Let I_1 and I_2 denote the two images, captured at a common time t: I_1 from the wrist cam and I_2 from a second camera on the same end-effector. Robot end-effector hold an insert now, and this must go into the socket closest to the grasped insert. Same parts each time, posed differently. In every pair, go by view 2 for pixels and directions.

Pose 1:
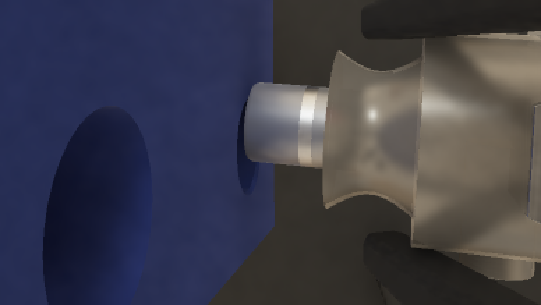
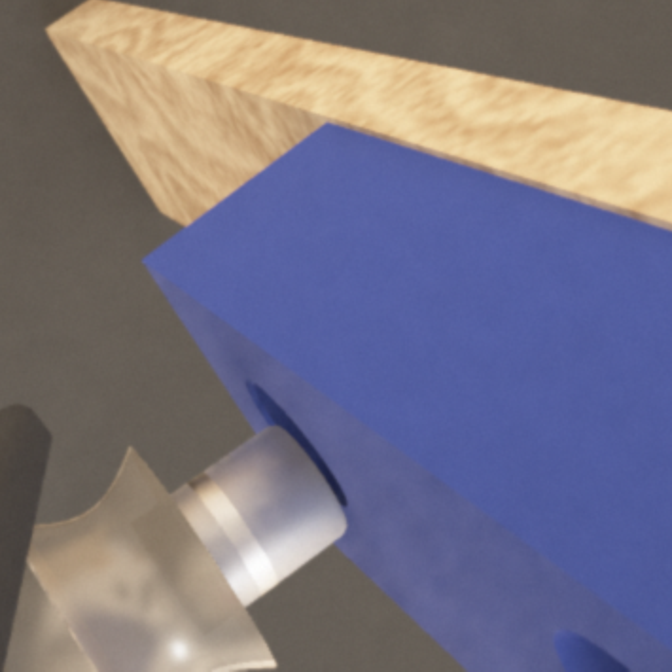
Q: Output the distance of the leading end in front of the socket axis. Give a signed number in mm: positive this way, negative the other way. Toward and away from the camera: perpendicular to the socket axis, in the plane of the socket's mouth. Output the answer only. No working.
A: -1.8
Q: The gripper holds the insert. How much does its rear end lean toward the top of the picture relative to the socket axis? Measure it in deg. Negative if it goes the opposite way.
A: 4
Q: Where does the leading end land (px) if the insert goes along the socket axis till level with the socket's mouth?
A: (314, 472)
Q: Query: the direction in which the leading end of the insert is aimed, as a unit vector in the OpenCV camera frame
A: [0.81, -0.53, 0.24]

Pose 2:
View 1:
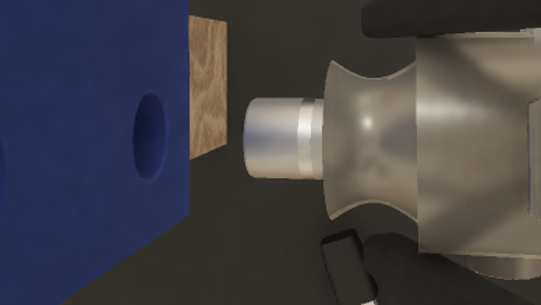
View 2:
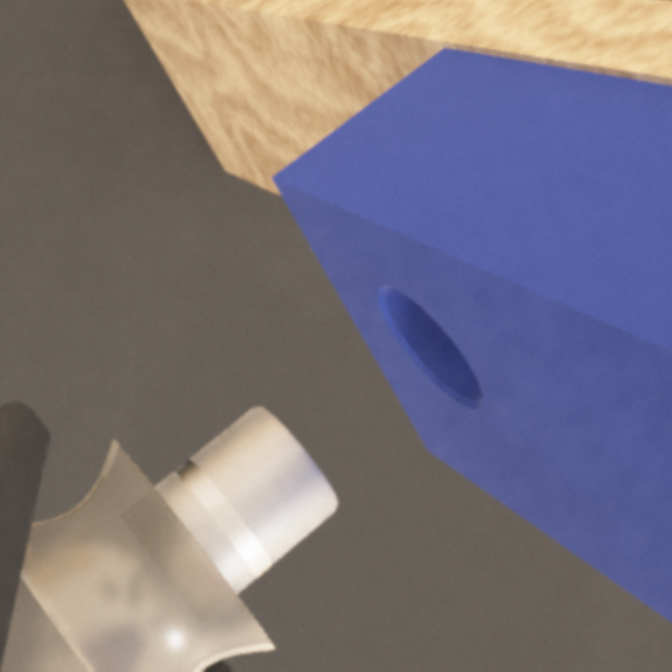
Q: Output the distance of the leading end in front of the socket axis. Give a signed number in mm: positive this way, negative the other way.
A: 0.0
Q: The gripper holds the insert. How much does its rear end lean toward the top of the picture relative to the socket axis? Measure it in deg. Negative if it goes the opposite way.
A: 0
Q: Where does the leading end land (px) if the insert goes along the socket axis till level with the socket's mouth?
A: (428, 347)
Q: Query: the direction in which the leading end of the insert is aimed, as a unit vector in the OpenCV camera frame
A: [0.78, -0.59, 0.22]
